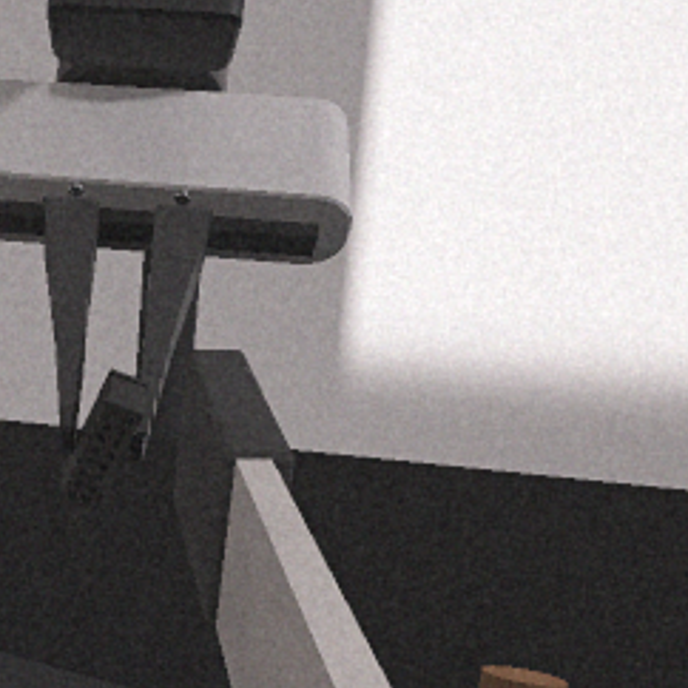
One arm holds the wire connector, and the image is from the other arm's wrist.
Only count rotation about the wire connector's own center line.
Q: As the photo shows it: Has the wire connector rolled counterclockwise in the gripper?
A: No
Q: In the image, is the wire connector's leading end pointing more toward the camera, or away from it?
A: Toward
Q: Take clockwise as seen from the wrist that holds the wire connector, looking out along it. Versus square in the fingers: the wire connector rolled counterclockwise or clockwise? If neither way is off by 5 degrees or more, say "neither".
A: Counterclockwise
